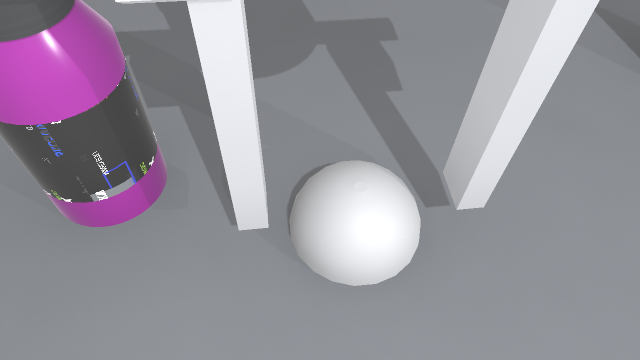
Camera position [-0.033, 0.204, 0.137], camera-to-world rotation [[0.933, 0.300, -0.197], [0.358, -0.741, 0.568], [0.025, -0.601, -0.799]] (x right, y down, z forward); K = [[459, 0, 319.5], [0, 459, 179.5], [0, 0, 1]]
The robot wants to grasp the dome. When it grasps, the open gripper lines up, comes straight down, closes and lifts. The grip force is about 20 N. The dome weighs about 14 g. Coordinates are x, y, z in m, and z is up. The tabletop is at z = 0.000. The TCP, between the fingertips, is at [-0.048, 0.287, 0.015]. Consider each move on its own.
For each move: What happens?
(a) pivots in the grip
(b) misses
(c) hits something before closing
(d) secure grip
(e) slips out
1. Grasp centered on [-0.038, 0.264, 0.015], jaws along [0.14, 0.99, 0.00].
c
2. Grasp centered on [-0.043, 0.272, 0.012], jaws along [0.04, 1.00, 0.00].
c
